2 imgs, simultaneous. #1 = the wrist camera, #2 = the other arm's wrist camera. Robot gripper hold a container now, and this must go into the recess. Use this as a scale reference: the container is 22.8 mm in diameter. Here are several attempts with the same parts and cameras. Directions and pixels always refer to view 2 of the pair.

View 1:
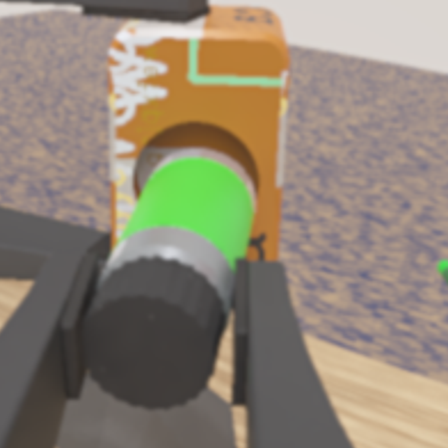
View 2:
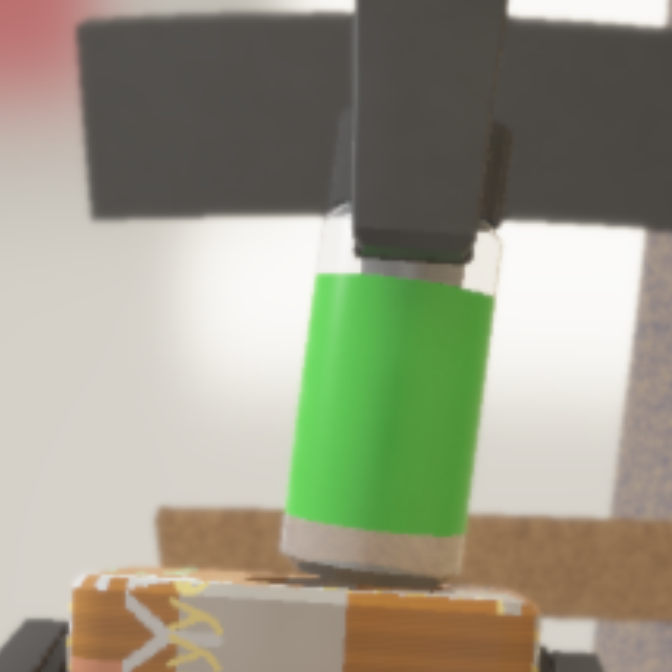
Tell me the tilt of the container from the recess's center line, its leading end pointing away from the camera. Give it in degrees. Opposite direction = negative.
6

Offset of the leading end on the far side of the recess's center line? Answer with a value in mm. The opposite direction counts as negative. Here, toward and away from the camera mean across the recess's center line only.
1.4

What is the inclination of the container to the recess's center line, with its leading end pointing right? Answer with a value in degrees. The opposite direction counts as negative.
-3
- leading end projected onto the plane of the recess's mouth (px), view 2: (368,584)
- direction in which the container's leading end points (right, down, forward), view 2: [-0.13, 0.97, 0.18]

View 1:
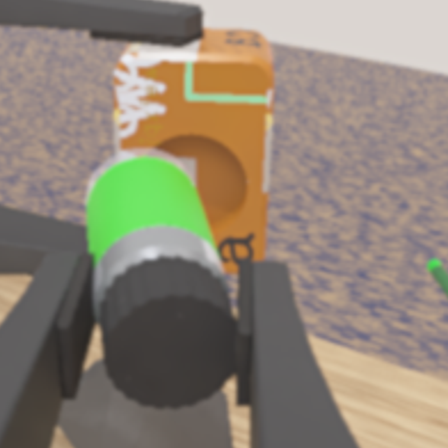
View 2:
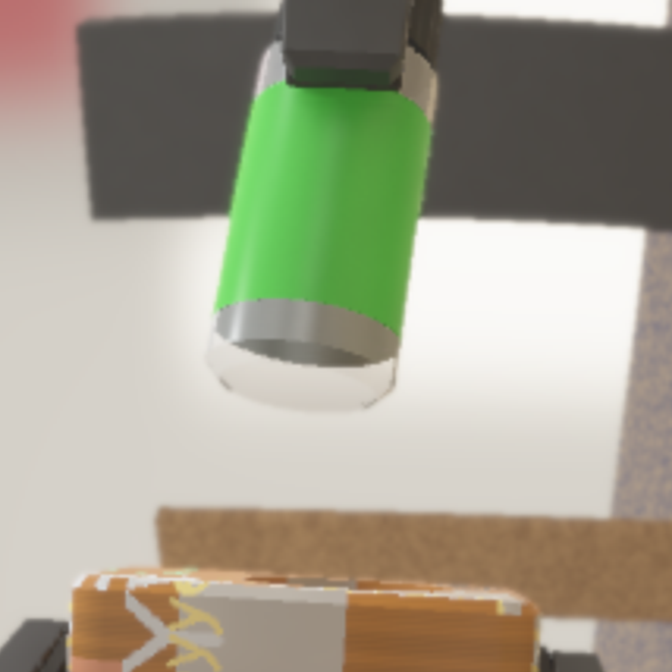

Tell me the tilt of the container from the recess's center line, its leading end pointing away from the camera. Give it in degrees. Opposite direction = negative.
-11

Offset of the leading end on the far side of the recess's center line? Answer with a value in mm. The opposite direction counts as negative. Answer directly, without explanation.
-9.1

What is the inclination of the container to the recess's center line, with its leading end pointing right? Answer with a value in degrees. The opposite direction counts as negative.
-4
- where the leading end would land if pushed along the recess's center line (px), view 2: (285,584)
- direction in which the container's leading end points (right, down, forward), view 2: [-0.12, 0.99, -0.12]
